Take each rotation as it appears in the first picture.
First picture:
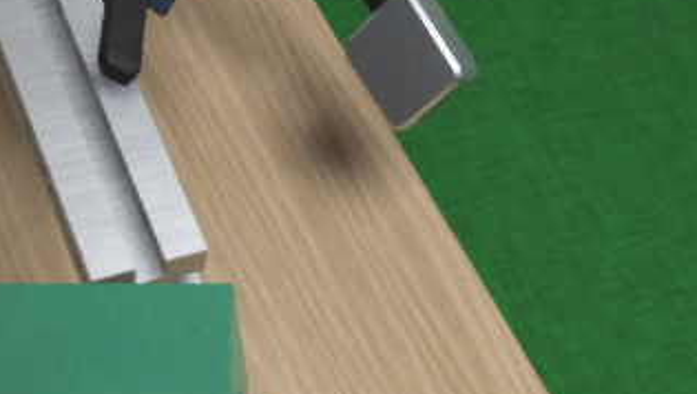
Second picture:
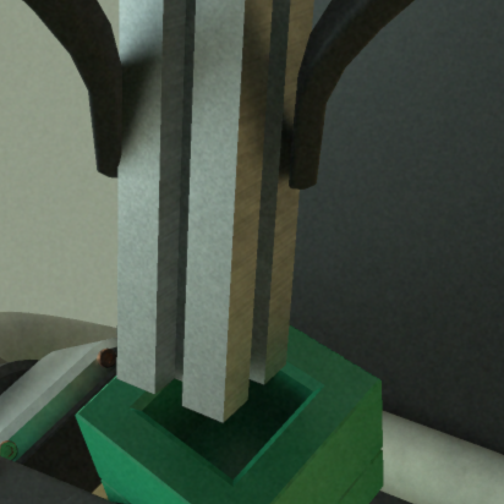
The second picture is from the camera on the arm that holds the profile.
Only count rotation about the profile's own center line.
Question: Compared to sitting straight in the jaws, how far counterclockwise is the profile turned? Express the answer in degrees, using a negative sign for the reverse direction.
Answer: 28
